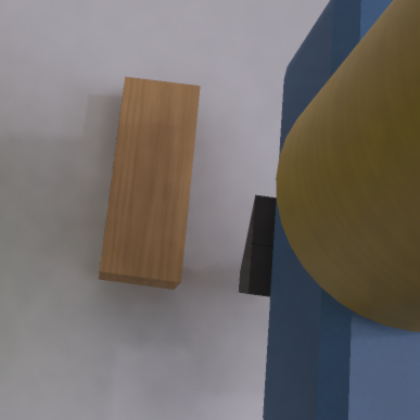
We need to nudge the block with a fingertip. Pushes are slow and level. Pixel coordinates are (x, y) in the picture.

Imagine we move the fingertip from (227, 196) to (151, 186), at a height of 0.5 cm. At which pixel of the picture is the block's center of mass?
(149, 182)

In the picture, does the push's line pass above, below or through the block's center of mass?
Through it

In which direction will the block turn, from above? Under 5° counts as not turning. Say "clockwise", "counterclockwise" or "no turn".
no turn
